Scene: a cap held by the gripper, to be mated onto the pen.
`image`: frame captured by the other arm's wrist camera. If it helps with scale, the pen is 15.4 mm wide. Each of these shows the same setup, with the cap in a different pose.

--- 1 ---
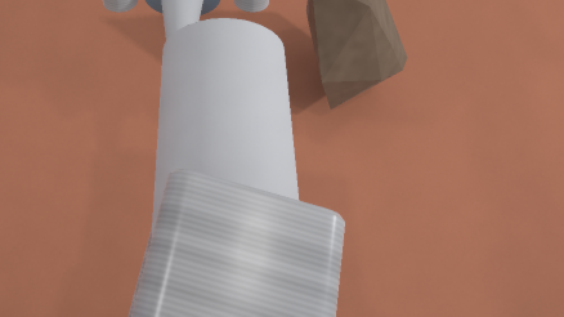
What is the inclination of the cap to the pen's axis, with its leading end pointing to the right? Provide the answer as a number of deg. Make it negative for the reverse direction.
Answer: -0.4

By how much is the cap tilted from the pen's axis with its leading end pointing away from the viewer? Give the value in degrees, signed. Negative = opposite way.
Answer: 4.4
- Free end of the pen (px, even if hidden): (180, 44)
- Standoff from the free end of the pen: 0.9 mm

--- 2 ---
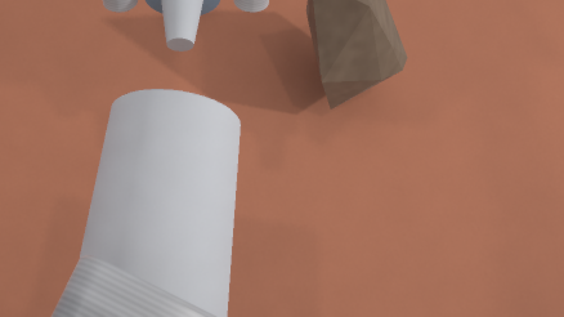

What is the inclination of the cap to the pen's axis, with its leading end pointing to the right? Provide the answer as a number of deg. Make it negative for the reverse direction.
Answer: 5.2

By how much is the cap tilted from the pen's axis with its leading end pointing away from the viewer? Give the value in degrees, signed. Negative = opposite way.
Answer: 0.4
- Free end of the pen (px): (180, 44)
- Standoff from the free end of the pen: 12.7 mm

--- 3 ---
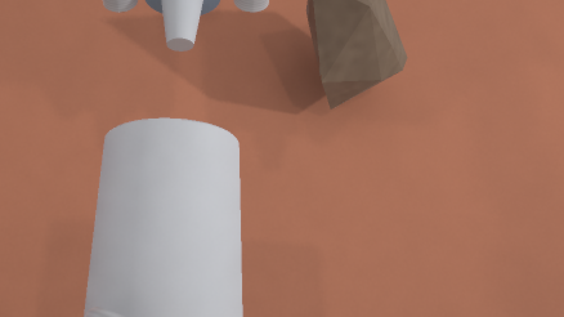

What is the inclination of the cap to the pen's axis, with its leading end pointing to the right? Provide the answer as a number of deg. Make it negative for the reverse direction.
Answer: 0.0

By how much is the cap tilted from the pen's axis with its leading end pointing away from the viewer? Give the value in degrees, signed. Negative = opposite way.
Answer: -0.4
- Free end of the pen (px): (180, 44)
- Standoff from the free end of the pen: 16.9 mm

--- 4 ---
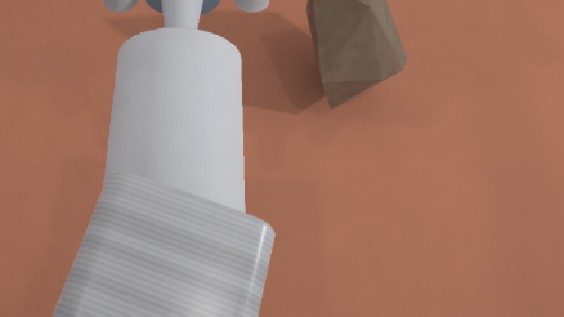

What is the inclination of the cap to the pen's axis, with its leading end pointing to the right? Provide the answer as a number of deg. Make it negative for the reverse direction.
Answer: 0.0

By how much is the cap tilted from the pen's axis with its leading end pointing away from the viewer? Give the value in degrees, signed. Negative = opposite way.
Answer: 0.0
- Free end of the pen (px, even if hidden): (180, 44)
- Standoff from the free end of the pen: 2.5 mm

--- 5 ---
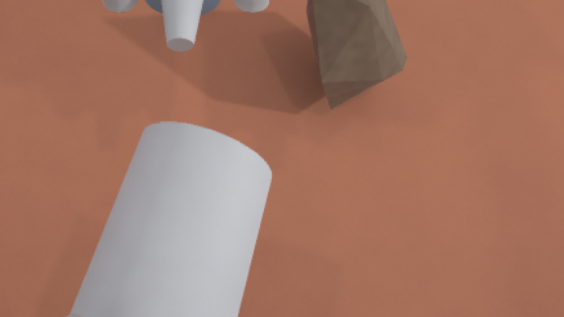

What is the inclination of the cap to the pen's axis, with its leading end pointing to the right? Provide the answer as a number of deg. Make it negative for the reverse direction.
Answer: 16.8

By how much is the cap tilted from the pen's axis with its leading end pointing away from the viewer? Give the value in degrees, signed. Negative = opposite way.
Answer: 2.0
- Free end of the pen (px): (180, 44)
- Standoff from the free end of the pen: 18.5 mm

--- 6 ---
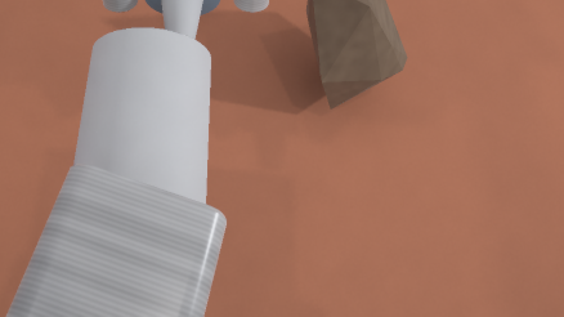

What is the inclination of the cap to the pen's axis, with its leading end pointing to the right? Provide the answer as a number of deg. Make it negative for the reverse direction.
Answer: 1.3

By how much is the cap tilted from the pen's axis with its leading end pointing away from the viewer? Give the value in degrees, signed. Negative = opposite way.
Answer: -1.9
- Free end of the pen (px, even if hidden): (180, 44)
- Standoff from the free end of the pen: 0.9 mm
